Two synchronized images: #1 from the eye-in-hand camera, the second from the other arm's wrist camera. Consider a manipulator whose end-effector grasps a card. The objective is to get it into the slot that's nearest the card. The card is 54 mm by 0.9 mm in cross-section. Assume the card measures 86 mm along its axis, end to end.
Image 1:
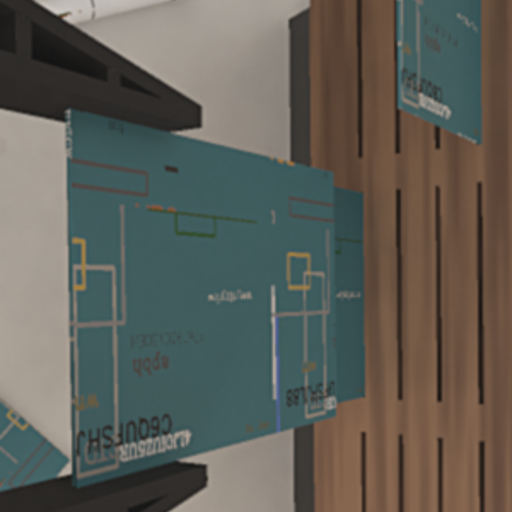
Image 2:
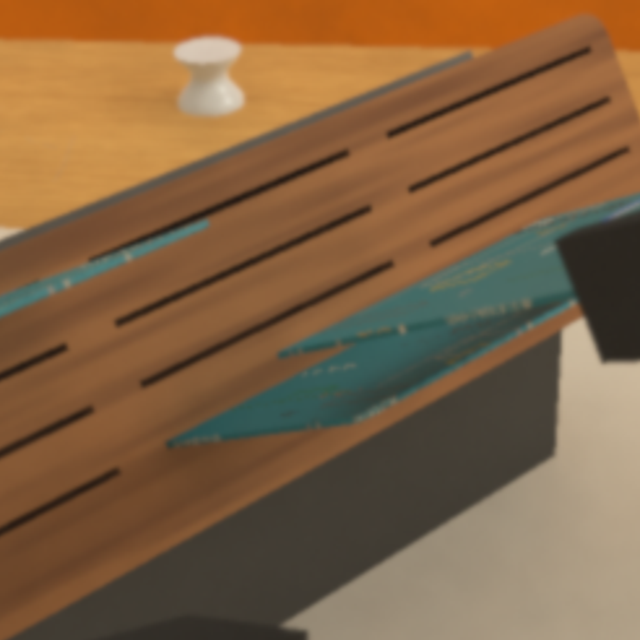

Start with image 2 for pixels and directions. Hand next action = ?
It's lined up and straight, so push it straight in.
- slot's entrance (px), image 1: (399, 294)
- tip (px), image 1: (333, 294)
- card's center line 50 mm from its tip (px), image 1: (209, 296)
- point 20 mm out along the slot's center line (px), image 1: (367, 294)
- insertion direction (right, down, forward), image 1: [0.58, -0.02, 0.81]
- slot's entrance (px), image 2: (274, 320)
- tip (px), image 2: (419, 284)
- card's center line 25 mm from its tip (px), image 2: (536, 255)
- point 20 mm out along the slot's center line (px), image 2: (343, 304)
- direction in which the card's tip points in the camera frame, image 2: [-0.52, 0.13, 0.84]
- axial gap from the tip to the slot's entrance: 39.2 mm
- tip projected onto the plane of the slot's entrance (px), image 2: (273, 319)
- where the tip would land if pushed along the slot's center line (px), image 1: (399, 294)
